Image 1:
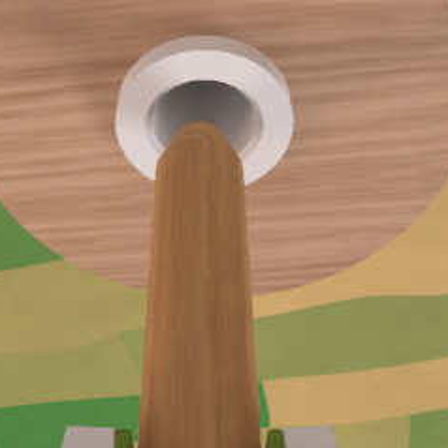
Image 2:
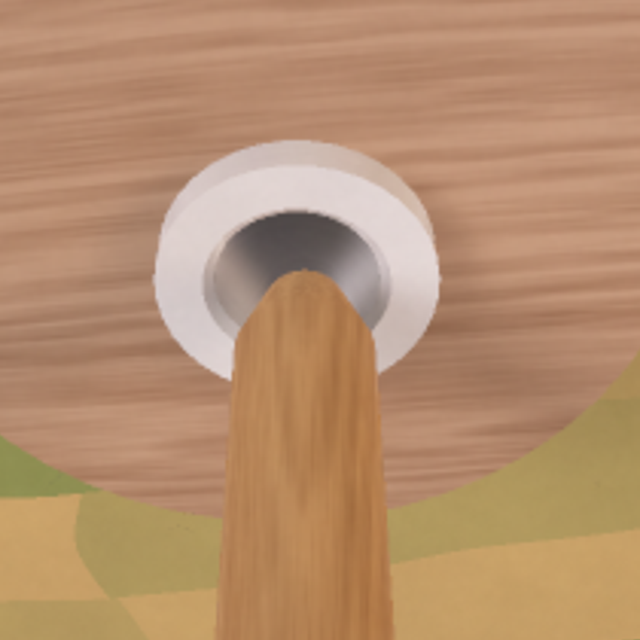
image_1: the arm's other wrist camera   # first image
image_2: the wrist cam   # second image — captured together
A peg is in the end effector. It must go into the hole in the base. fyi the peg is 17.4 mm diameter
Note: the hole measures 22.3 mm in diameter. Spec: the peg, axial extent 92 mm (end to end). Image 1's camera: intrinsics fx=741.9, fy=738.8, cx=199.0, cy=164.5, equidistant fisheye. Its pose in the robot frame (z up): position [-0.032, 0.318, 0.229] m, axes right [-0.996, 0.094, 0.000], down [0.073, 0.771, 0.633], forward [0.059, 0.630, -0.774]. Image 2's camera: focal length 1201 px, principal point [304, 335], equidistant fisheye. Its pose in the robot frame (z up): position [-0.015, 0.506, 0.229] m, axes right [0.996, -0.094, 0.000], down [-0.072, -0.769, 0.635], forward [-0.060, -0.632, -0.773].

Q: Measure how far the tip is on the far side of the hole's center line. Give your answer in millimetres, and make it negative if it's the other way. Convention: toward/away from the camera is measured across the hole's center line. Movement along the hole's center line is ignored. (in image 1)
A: 0.7
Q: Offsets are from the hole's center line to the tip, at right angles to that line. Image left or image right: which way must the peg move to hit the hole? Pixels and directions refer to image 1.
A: Image right
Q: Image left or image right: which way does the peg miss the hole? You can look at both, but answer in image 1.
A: Image left
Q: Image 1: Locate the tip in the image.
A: [199, 140]
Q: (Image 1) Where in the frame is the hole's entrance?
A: [204, 126]
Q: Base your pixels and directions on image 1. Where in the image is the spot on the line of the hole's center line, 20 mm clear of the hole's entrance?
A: [204, 188]
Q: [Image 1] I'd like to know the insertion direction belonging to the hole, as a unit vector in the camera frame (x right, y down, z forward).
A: [0.00, -0.63, 0.77]
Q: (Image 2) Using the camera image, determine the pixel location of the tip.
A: [304, 301]
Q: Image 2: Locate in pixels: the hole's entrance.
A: [296, 287]
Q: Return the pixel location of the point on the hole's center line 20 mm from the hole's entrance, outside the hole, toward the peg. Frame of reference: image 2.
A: [296, 389]
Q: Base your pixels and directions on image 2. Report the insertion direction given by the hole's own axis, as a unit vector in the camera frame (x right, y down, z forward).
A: [0.00, -0.63, 0.77]
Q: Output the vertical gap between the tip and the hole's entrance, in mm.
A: 3.9 mm
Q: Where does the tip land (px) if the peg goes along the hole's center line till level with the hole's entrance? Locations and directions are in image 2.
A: [304, 283]
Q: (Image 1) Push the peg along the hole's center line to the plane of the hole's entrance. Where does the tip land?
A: [199, 129]
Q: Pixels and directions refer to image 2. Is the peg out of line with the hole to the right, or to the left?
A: right
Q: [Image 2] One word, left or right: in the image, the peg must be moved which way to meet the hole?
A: left
